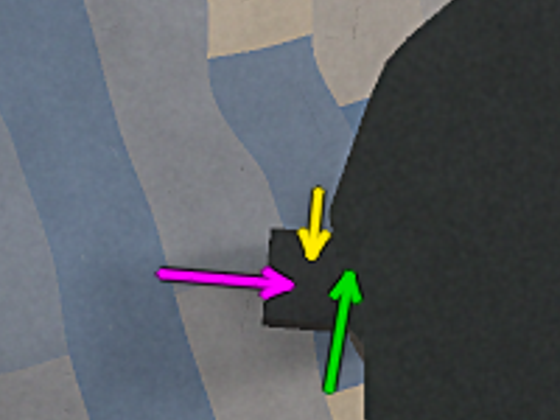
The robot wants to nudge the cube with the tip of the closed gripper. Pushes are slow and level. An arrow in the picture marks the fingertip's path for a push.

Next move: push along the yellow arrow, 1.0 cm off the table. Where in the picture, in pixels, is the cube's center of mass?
(309, 282)

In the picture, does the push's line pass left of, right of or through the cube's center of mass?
Through it

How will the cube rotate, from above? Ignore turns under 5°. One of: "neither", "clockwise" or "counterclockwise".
neither
